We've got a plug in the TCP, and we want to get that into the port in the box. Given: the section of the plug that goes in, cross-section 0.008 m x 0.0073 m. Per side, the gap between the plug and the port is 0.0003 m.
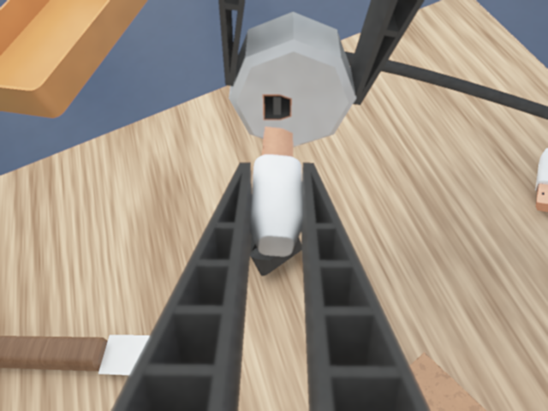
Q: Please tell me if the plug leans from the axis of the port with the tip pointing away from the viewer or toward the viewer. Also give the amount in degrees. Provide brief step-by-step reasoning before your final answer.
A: If it were straight, the plug would be seen about 38° from end-on
It's seen about 38° from end-on
Its back end leans 38 - 38 = 0°
Answer: 0°

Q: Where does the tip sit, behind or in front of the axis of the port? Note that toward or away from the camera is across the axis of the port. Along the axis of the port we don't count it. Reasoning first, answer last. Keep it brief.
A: Tip at (277, 139), port at (277, 107)
Gap along the axis ≈ 22.7 mm
Pushed straight in, it lands at (278, 91)
Its miss has a component of 16.5 px toward the viewer
Scale that way ≈ 2.88 px/mm
Offset = 16.5 / 2.88 = 5.7 mm
Answer: In front

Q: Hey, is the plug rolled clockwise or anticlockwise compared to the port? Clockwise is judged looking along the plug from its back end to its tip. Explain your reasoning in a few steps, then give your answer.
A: Across its tip, its midline runs from (263, 138) to (291, 141)
Matched to the port, that would run from (263, 139) to (291, 139)
So it's rolled about 6° clockwise
Answer: Clockwise

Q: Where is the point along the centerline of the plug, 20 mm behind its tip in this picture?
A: (276, 193)

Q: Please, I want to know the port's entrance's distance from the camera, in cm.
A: 15.9 cm

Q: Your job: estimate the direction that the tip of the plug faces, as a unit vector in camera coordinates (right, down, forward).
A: [0.01, -0.71, 0.70]

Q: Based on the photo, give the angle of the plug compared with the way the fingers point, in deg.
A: 11

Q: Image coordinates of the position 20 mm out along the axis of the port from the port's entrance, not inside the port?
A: (276, 150)

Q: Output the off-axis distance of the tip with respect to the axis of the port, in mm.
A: 5.7
